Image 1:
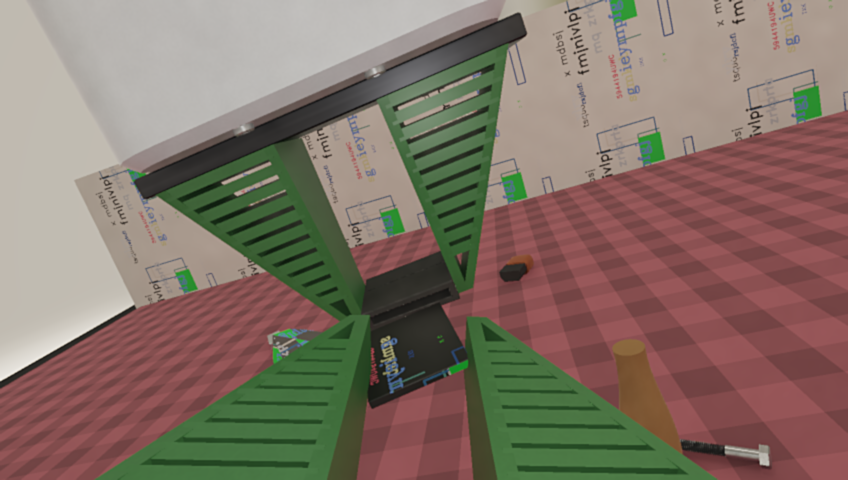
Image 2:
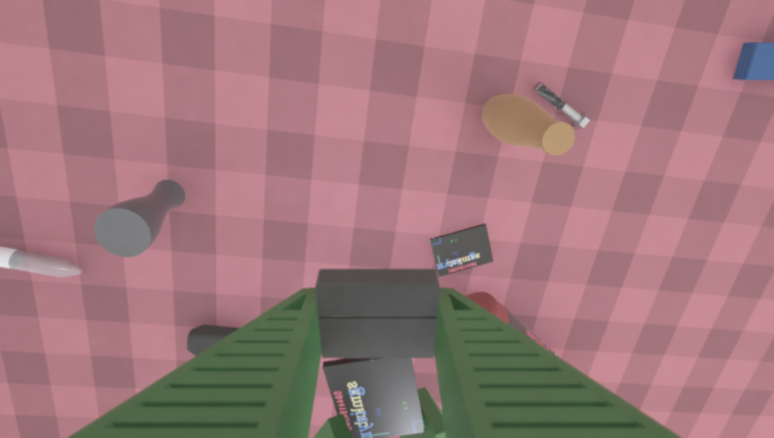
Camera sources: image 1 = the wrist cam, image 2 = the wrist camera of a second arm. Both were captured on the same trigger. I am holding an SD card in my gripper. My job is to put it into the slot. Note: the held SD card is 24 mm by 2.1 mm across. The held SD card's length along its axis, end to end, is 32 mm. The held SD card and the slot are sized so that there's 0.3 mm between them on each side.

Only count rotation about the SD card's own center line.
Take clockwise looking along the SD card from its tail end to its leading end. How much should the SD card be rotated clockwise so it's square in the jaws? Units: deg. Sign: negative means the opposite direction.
21
